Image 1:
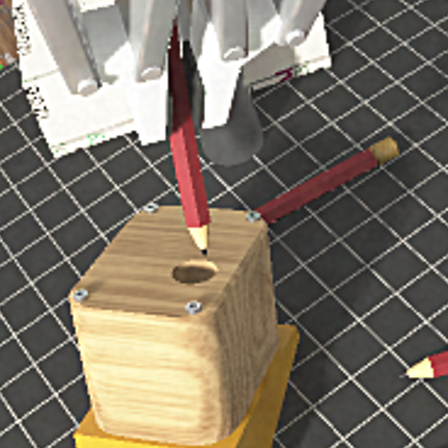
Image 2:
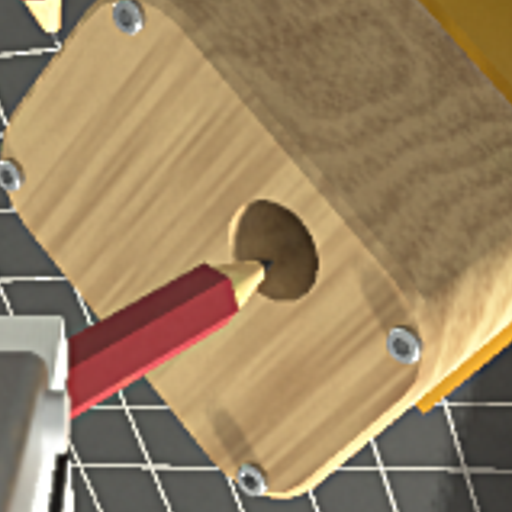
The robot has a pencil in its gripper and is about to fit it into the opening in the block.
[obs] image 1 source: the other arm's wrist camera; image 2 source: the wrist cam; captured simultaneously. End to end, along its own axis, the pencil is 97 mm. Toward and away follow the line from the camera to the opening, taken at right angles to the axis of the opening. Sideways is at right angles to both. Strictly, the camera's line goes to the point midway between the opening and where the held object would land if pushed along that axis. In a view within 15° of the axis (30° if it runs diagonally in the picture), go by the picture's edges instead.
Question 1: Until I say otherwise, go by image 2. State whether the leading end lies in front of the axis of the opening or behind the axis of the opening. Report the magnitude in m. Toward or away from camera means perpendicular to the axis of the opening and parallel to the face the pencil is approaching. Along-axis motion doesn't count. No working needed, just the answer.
0.0048 m in front

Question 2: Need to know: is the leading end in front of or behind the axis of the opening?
In front

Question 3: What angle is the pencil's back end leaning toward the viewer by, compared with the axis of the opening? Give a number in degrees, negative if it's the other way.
-6

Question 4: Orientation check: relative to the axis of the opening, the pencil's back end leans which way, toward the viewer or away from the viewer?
Away

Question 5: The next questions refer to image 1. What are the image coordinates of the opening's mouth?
(194, 271)

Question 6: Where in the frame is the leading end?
(205, 255)

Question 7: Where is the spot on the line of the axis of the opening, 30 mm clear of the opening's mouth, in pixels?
(182, 171)

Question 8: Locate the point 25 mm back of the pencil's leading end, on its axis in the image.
(187, 168)

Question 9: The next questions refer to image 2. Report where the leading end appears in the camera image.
(270, 261)

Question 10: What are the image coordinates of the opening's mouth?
(272, 251)

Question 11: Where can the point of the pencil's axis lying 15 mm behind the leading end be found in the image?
(180, 314)

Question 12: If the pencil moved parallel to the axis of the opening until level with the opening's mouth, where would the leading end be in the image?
(303, 241)

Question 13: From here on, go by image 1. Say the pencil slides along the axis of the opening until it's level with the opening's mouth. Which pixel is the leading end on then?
(207, 276)
